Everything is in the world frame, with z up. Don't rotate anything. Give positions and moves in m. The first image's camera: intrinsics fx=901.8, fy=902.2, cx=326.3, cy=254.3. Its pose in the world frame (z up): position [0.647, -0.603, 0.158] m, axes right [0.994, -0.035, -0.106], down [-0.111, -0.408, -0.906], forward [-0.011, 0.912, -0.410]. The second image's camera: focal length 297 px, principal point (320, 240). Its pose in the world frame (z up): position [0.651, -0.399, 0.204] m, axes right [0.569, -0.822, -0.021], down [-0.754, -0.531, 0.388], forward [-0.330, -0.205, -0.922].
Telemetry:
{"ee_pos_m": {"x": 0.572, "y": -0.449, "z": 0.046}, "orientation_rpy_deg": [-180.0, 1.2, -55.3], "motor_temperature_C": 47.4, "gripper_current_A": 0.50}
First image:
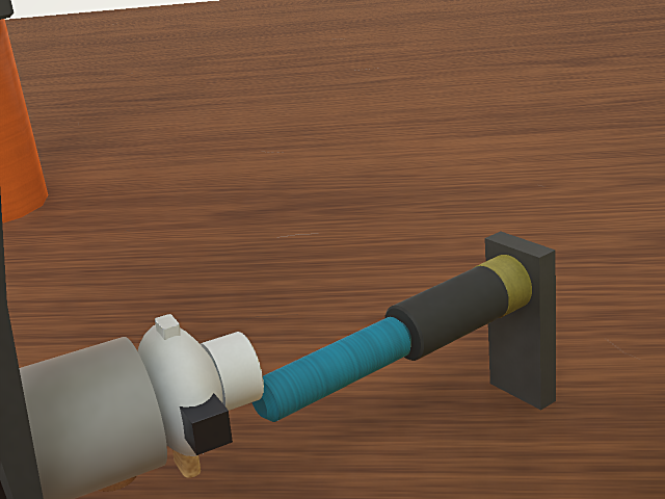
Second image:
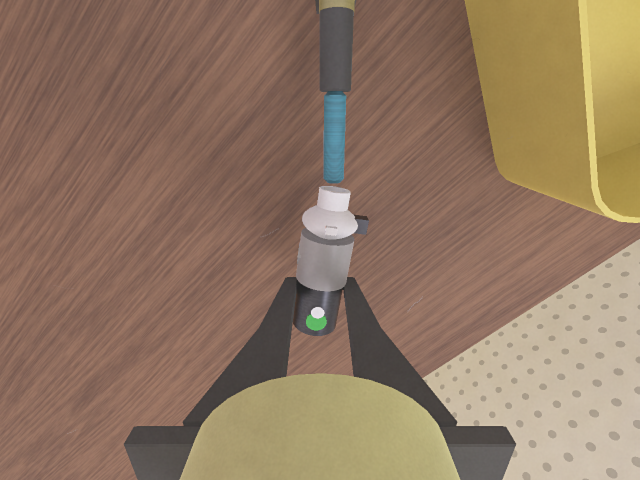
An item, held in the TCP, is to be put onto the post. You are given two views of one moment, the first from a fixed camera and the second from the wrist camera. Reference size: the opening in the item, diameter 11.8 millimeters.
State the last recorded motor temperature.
47.4 C
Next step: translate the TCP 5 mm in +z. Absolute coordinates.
{"x": 0.572, "y": -0.449, "z": 0.051}
